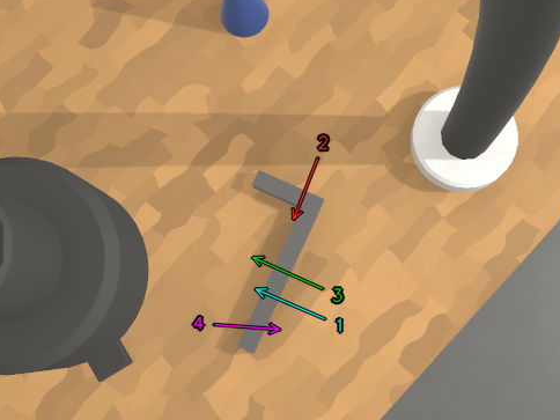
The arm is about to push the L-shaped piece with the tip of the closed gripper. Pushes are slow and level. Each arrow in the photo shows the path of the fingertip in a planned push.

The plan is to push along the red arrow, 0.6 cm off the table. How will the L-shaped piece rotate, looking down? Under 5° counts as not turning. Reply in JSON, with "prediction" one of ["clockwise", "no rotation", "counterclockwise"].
{"prediction": "no rotation"}
